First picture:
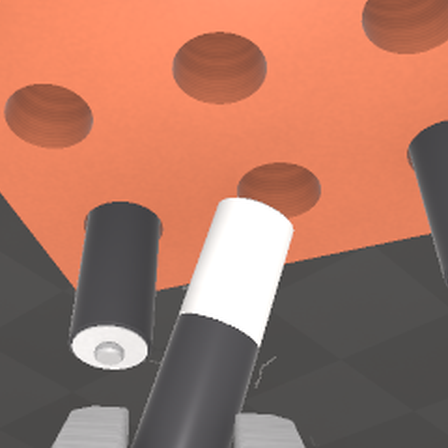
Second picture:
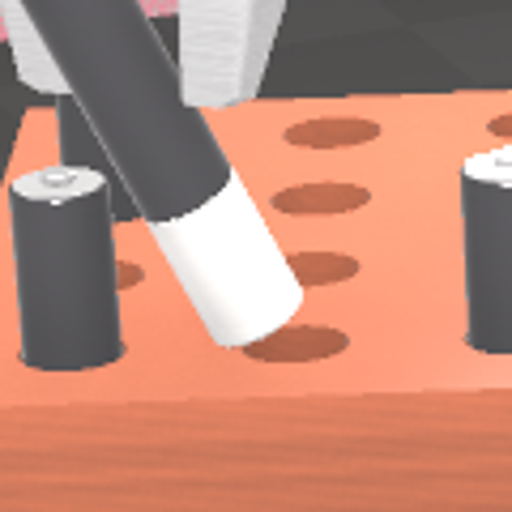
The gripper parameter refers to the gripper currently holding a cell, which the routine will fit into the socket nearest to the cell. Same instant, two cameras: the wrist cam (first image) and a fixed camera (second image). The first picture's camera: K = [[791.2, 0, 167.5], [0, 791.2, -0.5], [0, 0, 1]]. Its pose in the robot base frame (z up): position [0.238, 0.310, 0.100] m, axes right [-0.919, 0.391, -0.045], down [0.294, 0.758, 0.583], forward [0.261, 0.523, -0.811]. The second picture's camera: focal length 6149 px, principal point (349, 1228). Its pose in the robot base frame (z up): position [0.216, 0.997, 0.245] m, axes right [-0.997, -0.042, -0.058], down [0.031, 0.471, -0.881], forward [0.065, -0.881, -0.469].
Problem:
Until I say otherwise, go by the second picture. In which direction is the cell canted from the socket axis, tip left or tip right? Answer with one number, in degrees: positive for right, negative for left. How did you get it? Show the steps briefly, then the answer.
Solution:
Tip at (259, 319)
30 mm back along its center line: (123, 79)
If it were straight, that would be at (240, 37)
The difference has a component of 119.4 px left
At about 9.88 px/mm, that's 119.4 / 9.88 = 12.1 mm
Its tail end leans asin(12.1 / 30) = 24° that way, so its tip points right
Answer: 24
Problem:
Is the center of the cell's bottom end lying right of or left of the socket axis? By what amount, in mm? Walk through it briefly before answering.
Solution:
Tip at (259, 319), socket at (295, 344)
Gap along the axis ≈ 3.0 mm
Pushed straight in, it lands at (261, 346)
Its miss has a component of 33.5 px left
Scale that way ≈ 9.63 px/mm
Offset = 33.5 / 9.63 = 3.5 mm
Answer: Left, 3.5 mm
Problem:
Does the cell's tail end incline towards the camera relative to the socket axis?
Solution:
Yes
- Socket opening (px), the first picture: (278, 191)
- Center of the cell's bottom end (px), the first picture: (256, 216)
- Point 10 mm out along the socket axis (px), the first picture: (284, 253)
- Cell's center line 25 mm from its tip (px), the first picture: (193, 409)
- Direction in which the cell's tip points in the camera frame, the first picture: [0.36, -0.74, 0.57]
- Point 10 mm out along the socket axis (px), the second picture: (289, 252)
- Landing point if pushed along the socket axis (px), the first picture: (255, 198)
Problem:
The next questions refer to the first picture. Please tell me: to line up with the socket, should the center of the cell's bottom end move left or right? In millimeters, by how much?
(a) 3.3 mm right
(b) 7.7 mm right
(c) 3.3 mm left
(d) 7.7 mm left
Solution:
a
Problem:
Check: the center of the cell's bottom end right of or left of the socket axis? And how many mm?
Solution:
Left, 3.3 mm
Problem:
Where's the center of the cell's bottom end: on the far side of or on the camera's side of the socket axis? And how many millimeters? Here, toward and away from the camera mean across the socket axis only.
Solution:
Far side, 1.2 mm
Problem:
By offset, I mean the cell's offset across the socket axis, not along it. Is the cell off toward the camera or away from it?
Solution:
away
